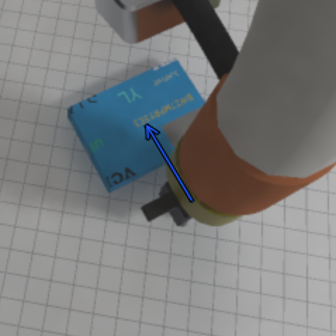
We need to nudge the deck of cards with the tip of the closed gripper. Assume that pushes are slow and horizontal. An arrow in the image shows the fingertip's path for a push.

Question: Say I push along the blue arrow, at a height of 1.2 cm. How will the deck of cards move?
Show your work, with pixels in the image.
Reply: The push goes from (191, 200) to (147, 126).
In the image, it goes mostly up.
The center of mass is at (143, 123).
The push's line passes through the center of mass.
Pushing up, through the center of mass, slides it with almost no turn.
Answer: It slides along with almost no turn.
